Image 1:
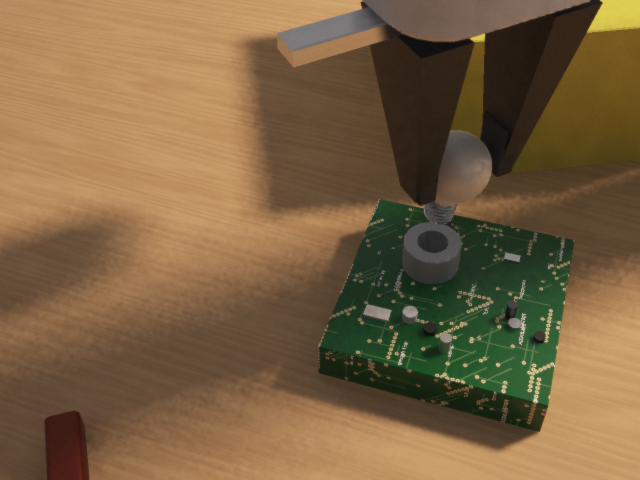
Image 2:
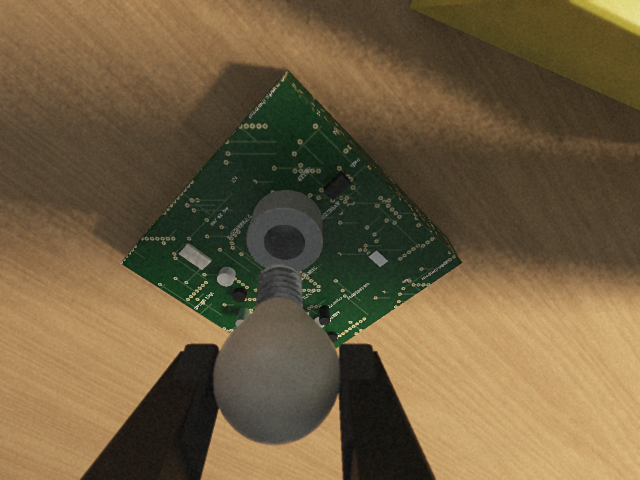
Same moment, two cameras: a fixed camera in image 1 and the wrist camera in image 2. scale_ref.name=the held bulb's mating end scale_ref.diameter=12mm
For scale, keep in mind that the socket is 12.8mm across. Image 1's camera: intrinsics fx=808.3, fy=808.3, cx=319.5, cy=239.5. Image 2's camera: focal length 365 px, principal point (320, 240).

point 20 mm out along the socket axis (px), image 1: (436, 206)
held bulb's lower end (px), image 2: (280, 278)
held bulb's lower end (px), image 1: (437, 213)
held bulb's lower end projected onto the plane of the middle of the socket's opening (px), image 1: (434, 243)
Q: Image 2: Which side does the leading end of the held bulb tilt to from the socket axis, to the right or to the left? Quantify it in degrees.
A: left, 6 deg
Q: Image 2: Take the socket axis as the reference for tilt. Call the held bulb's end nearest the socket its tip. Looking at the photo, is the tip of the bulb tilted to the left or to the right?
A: To the left.
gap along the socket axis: 16.6 mm
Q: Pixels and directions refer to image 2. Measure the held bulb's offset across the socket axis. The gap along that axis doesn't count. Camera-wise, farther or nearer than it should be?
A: Farther
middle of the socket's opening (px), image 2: (284, 242)
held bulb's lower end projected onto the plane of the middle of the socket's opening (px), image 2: (285, 245)
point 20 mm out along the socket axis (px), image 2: (278, 283)
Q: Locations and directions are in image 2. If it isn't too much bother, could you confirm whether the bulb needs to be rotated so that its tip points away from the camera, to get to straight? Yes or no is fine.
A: Yes
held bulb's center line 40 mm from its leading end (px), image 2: (277, 436)
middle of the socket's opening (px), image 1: (432, 241)
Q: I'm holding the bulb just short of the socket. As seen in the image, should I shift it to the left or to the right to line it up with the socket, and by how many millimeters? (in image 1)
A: To the left, 0.7 mm
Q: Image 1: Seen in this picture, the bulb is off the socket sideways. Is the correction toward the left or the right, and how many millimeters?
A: Toward the left, 0.7 mm
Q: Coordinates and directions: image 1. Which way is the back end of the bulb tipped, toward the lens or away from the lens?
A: Toward the lens
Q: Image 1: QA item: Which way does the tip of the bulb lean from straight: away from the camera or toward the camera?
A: The tip leans 5° away from the camera.
